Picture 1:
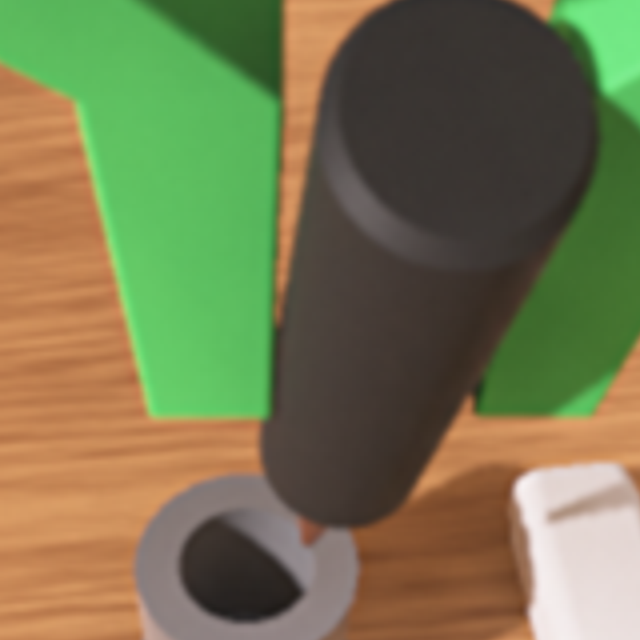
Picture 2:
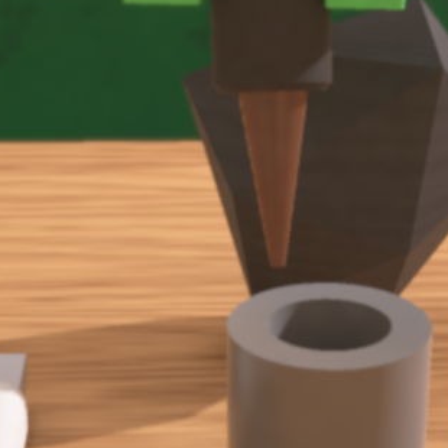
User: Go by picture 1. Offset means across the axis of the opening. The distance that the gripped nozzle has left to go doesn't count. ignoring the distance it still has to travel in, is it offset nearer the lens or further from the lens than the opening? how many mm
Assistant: nearer the lens, 1.4 mm
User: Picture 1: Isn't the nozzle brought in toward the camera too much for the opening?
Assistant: Yes
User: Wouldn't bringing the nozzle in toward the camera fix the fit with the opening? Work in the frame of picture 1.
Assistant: No
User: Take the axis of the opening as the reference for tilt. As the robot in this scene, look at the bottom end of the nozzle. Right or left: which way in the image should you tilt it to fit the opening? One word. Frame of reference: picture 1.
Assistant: right
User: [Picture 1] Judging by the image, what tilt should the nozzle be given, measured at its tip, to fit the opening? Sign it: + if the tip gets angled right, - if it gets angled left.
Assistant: 5°
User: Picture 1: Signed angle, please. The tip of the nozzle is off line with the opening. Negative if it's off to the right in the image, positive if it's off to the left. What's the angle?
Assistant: 5°
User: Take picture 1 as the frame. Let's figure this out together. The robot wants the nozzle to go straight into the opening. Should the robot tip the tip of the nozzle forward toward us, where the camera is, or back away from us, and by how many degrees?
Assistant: Forward toward us, 17 degrees.
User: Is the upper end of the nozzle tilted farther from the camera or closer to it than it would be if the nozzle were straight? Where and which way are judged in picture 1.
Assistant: closer
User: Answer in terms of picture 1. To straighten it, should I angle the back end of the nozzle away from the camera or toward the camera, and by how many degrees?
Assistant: Away from the camera, 17 degrees
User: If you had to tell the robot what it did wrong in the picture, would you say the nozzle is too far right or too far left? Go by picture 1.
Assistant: I'd say it's too far right.
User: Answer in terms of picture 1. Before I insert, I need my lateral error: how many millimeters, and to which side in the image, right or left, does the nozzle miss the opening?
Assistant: 7.4 mm, right
